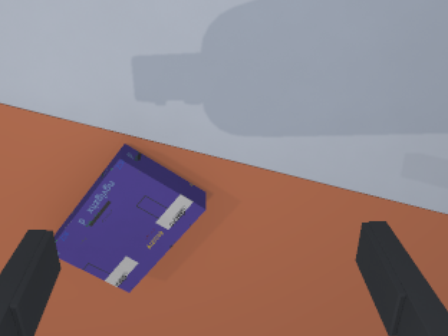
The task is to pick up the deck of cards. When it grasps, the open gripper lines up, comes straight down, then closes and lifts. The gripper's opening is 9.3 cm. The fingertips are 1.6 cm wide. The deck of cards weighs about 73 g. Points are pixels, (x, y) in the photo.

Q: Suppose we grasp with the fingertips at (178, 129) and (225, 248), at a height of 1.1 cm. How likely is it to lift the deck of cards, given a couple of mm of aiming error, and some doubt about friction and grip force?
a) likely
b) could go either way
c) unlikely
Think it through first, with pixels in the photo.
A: Way in: clear.
The fingers overlap it by 0.6 cm from their tips.
They meet a corner or a slope.
That's too steep for friction to hold.
Answer: c
